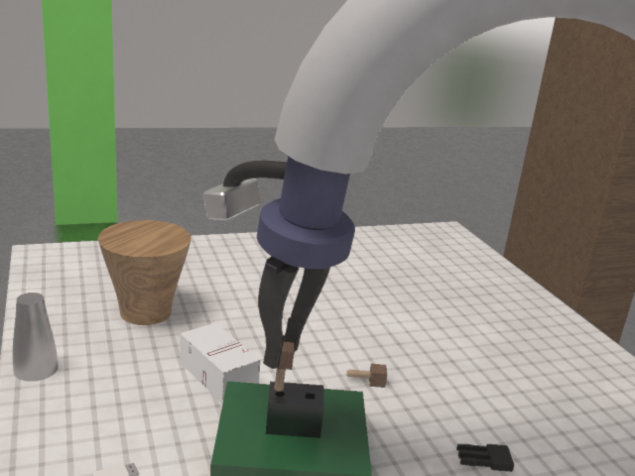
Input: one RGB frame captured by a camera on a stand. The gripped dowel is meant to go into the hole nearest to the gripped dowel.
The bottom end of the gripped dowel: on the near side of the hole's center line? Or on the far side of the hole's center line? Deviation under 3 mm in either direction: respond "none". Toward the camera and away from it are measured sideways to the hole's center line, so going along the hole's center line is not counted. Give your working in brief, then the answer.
Lower end at [278, 389], hole at [279, 393]
Gap along the axis ≈ 4.0 mm
Pushed straight in, it lands at [278, 393]
Its miss has a component of 0.5 px to the far side
Scale that way ≈ 0.69 px/mm
Offset = 0.5 / 0.69 = 0.7 mm
So: none
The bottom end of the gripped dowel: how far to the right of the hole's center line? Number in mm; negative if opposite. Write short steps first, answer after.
Lower end at [278, 389], hole at [279, 393]
Gap along the axis ≈ 4.0 mm
Pushed straight in, it lands at [278, 393]
Its miss has a component of 1.6 px left
Scale that way ≈ 1.14 px/mm
Offset = 1.6 / 1.14 = 1.4 mm
So: -1.4
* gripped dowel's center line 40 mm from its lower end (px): [283, 348]
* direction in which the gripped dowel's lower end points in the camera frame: [-0.12, 0.94, 0.32]
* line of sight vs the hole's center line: 54 degrees
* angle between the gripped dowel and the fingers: 9 degrees
